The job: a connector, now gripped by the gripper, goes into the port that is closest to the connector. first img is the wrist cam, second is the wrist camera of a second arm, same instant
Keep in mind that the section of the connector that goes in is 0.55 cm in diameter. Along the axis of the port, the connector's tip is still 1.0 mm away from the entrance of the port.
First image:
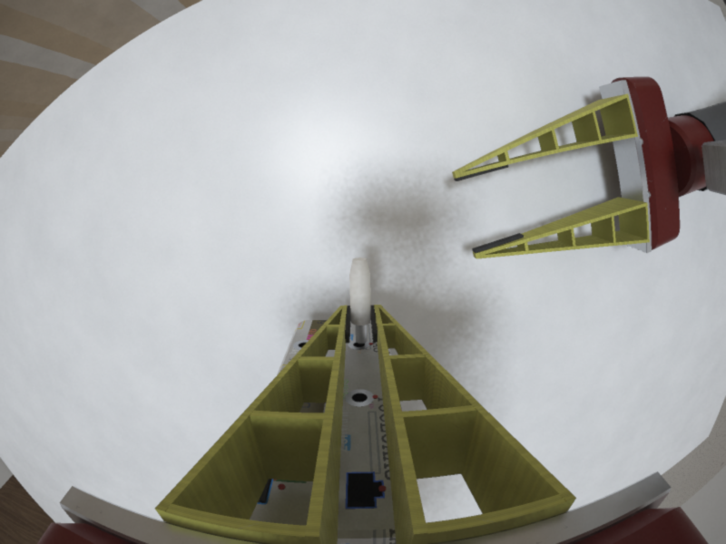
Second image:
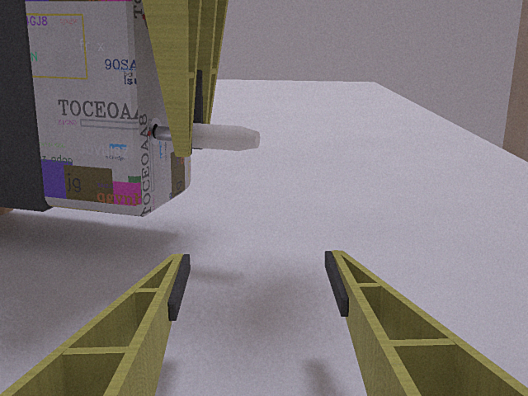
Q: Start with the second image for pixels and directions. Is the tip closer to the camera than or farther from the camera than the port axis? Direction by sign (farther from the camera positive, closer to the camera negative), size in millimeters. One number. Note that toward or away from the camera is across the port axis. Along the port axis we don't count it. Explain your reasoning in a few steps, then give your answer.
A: The second image: tip at [156, 132], port at [155, 131]
The first image: tip at [361, 342], port at [359, 344]
Let g be the gap along the axis, d the offset away from the second image's camera, and s the offset downward in the second image
s ≈ 0.7 mm
In the second image it looks 0.5 mm out along the axis: 0.89 g + 0.45 d = 0.5
In the first image it looks 1.2 mm across the axis (right is positive): -0.98 d + 0.2 s = 1.2
Solving: g = 1.1 mm, d = -1.1 mm
Final answer: -1.1
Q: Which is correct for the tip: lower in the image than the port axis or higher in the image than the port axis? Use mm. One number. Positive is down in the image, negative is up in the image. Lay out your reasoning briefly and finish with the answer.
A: Tip at [156, 132], port at [155, 131]
Gap along the axis ≈ 1.0 mm
Pushed straight in, it lands at [154, 132]
Its miss has a component of 1.7 px down in the image
Scale that way ≈ 2.58 px/mm
Offset = 1.7 / 2.58 = 0.7 mm
Final answer: +0.7
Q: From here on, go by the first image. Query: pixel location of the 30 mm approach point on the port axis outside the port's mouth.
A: [357, 285]
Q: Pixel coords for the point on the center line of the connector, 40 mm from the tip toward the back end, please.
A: [359, 261]
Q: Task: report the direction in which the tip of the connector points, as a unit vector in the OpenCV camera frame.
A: [0.02, 0.96, 0.26]
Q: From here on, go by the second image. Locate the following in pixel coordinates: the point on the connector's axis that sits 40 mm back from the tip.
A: [255, 139]
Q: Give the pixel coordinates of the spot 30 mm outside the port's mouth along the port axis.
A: [227, 136]
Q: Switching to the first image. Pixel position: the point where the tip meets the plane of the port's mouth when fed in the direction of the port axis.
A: [361, 344]
